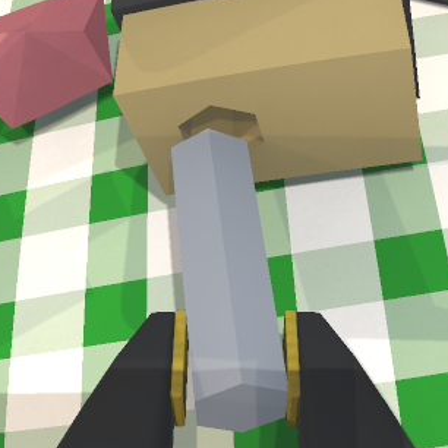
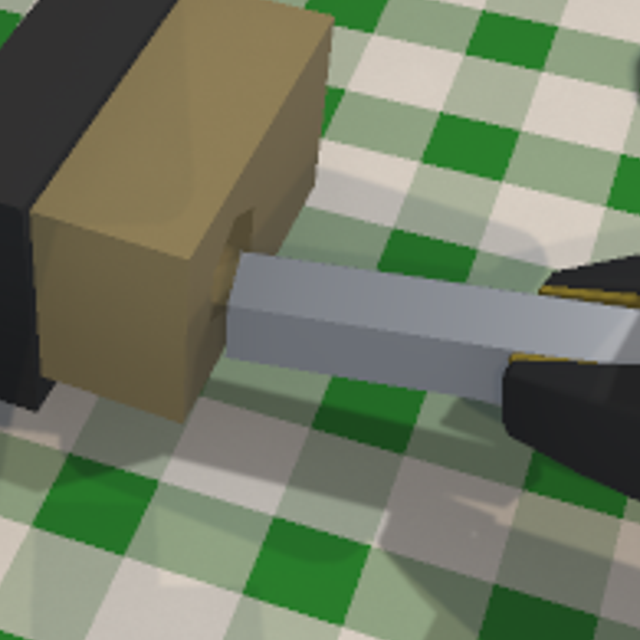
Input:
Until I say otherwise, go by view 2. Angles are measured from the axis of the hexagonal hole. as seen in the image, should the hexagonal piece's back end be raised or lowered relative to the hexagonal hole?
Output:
it should be lowered.

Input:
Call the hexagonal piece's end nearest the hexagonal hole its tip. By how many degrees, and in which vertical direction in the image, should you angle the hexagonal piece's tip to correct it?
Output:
8° up

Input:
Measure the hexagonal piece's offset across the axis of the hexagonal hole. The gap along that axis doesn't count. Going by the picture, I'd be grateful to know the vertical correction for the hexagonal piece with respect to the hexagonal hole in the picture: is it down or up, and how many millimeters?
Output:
Up, 5.1 mm

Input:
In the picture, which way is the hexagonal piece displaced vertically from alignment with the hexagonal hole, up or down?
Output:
Down

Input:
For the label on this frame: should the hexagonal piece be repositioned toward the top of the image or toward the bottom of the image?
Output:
Top

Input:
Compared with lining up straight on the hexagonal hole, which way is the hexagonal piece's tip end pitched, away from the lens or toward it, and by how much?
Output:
Toward the lens, 2°
